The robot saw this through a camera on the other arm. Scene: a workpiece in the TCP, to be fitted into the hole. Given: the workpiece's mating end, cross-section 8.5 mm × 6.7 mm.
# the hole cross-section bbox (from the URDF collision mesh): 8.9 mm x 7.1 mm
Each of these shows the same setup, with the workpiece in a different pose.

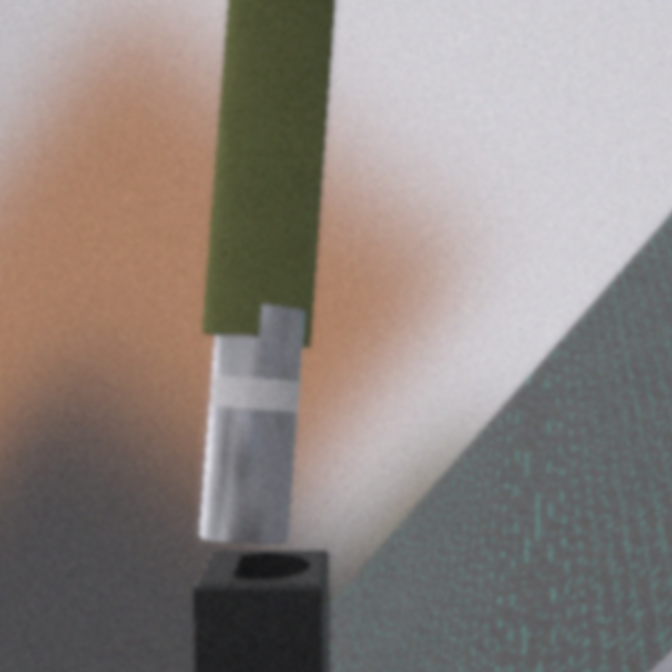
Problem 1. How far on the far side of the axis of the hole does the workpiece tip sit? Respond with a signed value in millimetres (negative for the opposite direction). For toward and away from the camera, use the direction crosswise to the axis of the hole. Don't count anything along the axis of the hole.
-2
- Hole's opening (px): [264, 565]

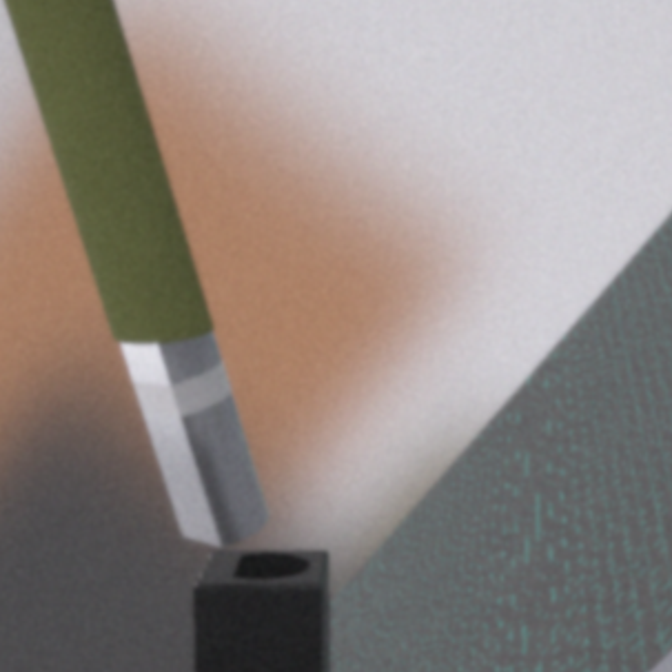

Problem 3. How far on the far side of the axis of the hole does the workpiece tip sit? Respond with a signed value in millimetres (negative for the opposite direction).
-8
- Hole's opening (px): [264, 565]

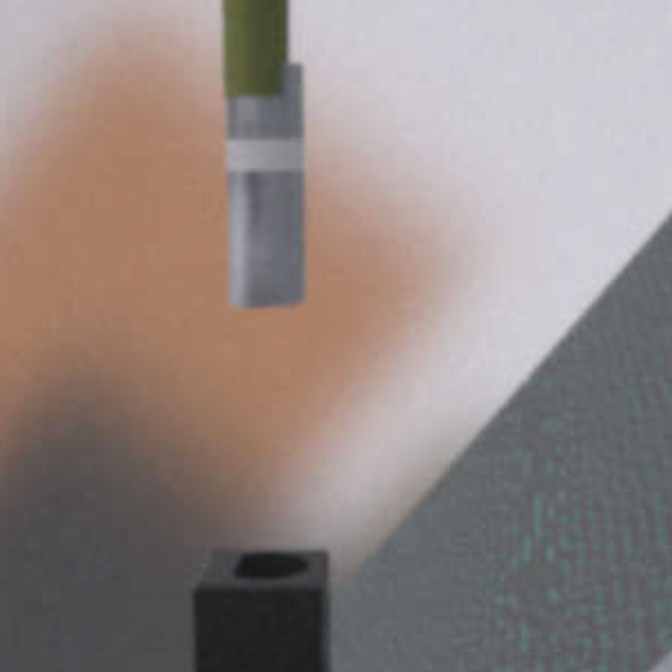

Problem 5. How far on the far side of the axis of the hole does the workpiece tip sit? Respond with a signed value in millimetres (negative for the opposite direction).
0
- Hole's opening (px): [264, 565]
